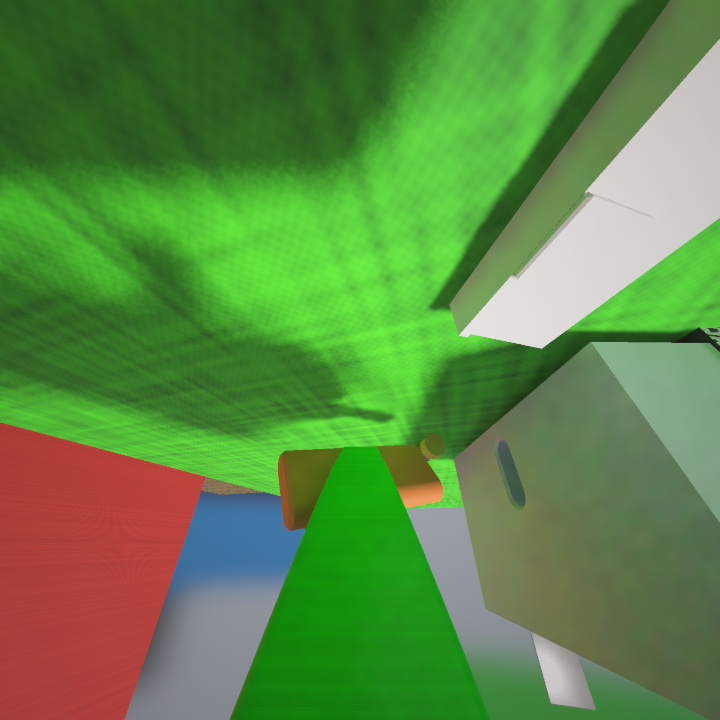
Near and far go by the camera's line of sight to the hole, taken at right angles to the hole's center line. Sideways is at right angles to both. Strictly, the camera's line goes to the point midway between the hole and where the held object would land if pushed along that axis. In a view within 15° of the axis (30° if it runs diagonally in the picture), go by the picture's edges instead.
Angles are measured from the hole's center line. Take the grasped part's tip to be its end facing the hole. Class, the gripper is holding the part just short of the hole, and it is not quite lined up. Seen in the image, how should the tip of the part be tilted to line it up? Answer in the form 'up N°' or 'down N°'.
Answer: down 5°

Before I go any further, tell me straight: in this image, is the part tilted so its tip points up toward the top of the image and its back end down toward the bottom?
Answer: Yes

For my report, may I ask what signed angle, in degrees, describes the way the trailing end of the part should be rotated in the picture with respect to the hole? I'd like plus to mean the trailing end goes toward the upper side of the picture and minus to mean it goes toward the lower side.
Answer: +5°

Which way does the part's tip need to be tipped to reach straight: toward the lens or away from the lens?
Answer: Toward the lens, by 28°.

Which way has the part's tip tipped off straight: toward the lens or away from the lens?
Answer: Away from the lens, by 28°.

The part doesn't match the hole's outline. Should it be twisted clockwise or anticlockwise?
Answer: clockwise

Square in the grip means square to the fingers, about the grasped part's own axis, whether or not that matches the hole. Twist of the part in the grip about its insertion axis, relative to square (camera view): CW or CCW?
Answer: CW
